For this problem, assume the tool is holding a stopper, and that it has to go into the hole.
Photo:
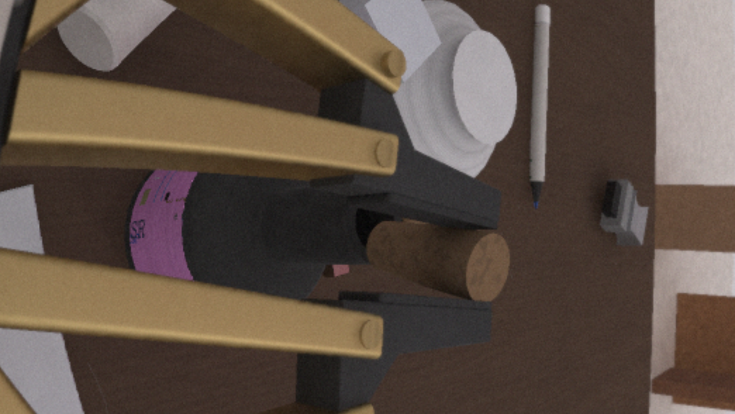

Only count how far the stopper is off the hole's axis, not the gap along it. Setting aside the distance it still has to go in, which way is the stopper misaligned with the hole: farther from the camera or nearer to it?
Nearer

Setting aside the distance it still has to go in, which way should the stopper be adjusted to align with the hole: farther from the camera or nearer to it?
Farther

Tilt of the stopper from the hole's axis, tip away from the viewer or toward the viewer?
away

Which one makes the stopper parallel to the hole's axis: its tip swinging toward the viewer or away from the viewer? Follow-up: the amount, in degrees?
4° toward

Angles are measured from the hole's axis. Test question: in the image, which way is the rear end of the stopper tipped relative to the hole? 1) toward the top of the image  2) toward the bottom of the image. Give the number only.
2
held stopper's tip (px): (384, 245)
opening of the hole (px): (375, 221)
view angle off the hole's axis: 48°
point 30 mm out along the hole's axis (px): (483, 218)
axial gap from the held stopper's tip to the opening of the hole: 5.4 mm
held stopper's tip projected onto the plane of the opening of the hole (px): (367, 245)
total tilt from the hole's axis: 10°
